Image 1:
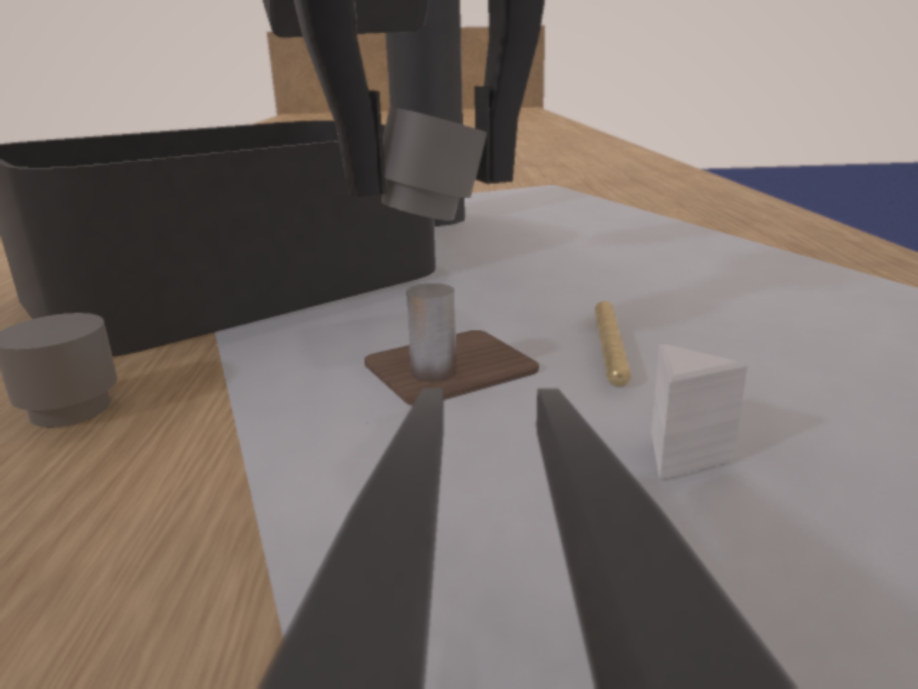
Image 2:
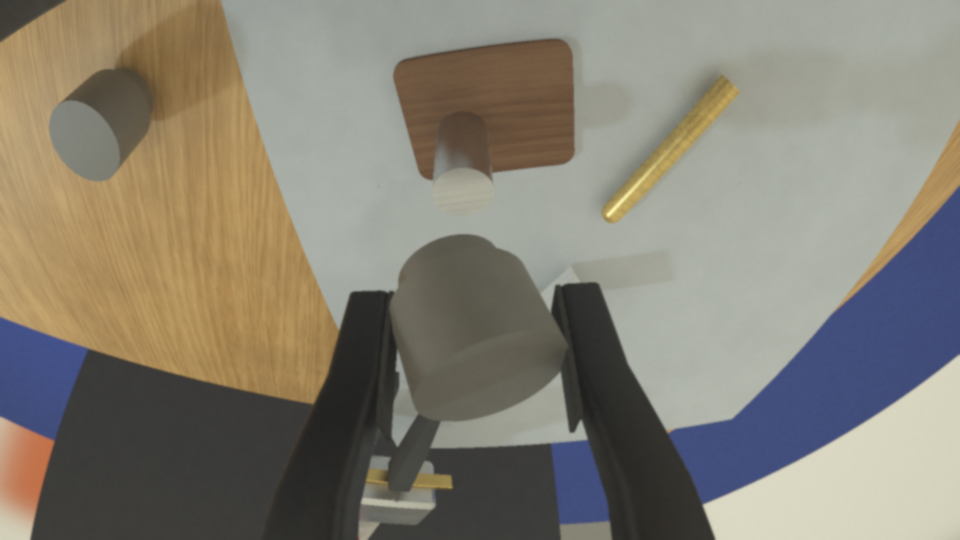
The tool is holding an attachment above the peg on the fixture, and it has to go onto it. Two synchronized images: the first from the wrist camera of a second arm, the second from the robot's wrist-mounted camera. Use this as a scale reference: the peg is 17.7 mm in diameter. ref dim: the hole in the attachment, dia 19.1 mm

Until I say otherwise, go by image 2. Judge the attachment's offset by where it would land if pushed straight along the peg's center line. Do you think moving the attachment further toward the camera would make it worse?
No

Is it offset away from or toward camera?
Away

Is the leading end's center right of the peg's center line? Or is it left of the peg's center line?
Left

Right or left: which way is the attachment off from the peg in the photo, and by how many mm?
Left, 3.6 mm

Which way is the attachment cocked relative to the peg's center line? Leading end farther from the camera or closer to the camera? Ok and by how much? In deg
Farther, 1°

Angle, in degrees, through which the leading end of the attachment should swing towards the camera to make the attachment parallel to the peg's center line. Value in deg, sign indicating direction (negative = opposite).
1

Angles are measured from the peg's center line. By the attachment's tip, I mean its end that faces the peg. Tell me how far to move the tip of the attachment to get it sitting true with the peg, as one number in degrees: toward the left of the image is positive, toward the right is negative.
-17°
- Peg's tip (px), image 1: x=430, y=290
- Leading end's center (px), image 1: x=417, y=211
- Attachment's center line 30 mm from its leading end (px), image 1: x=437, y=123
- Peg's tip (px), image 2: x=463, y=192
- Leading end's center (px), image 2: x=449, y=273
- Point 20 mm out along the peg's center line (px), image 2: x=464, y=242
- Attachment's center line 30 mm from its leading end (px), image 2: x=492, y=378
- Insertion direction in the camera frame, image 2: [-0.04, -0.75, 0.66]
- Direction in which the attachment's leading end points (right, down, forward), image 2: [-0.33, -0.70, 0.63]
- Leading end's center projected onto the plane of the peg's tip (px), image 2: x=450, y=195
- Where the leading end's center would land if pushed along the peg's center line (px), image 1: x=421, y=292
